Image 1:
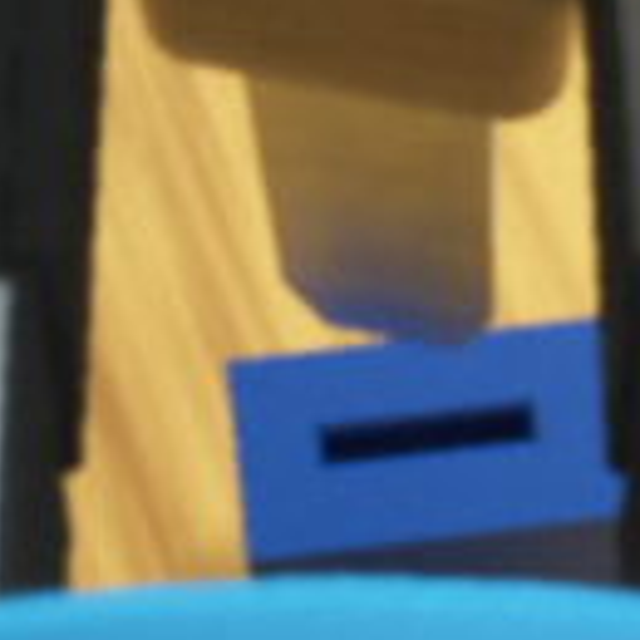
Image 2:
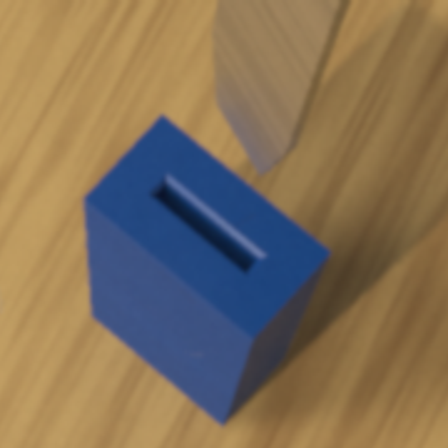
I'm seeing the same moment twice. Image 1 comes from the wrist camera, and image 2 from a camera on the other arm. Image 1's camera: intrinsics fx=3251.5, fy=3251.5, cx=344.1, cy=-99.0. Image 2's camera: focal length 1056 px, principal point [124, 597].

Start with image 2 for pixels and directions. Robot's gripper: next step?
Tilt the grasped putty knife's rear end 2 degrees left, pivoting on its tip. Twist it 19 degrees counterclockwise, as seen from its rear end. Shift the grasped putty knife 2 mm left and 1 mm to the far side. Then slide it straight in.
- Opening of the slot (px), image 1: [426, 435]
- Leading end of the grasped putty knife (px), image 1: [393, 334]
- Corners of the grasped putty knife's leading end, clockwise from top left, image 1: [327, 317], [460, 343], [459, 351], [325, 326]
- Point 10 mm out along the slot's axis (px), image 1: [426, 387]
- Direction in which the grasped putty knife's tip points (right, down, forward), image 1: [0.05, 0.44, 0.90]
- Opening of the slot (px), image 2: [206, 224]
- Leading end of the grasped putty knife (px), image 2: [240, 138]
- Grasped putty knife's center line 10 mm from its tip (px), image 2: [257, 75]
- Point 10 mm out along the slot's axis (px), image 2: [214, 180]
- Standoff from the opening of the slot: 20 mm
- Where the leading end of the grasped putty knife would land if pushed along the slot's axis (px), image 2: [220, 236]
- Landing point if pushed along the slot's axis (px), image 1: [394, 438]
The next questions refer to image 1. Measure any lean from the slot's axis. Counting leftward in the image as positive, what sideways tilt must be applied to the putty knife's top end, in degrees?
-2°
